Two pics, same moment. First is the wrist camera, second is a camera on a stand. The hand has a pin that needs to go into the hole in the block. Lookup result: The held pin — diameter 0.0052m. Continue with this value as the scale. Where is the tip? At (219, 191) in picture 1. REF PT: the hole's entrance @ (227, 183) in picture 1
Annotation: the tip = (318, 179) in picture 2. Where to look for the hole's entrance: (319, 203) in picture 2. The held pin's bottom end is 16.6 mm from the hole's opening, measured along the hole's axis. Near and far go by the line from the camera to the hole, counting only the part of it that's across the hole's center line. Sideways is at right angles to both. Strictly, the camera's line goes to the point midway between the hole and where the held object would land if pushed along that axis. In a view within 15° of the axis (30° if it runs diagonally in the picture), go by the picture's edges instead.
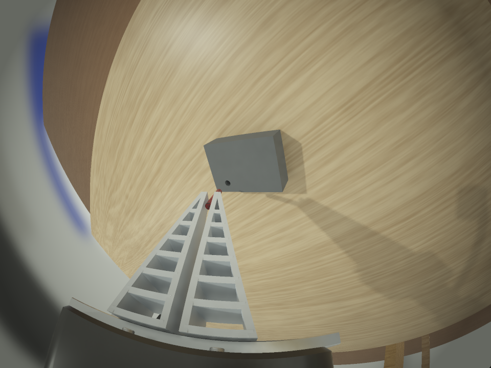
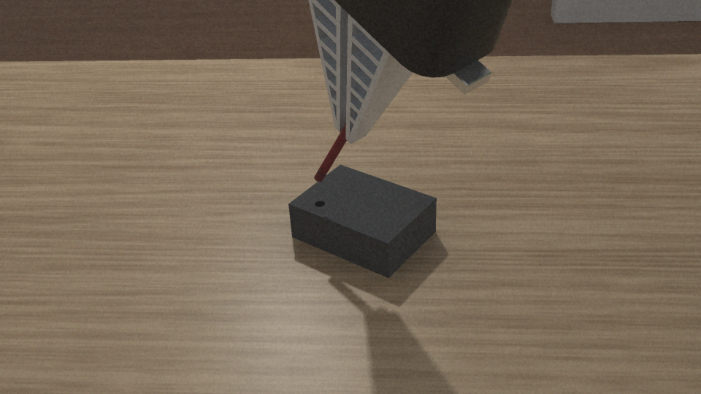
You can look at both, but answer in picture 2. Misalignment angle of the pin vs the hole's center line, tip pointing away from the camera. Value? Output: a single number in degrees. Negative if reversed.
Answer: 5
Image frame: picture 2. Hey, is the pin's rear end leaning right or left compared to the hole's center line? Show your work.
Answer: Tip at (318, 179)
30 mm back along its center line: (342, 139)
If it were straight, that would be at (314, 132)
The difference has a component of 27.1 px right
At about 1.86 px/mm, that's 27.1 / 1.86 = 14.6 mm
Its rear end leans asin(14.6 / 30) = 29° that way, so its tip points left
Final answer: right
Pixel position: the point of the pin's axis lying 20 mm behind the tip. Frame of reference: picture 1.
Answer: (215, 196)
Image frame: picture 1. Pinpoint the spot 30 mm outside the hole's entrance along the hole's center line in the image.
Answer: (211, 199)
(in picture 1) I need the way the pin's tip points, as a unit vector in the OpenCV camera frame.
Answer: [0.03, -0.15, 0.99]
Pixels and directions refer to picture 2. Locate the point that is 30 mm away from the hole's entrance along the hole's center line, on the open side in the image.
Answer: (316, 159)
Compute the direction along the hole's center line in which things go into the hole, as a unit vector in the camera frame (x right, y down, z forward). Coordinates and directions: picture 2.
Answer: [0.04, 0.82, 0.56]
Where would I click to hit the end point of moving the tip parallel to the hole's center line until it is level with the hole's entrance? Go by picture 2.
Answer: (319, 203)
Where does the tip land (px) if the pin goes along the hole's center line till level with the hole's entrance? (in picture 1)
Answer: (227, 183)
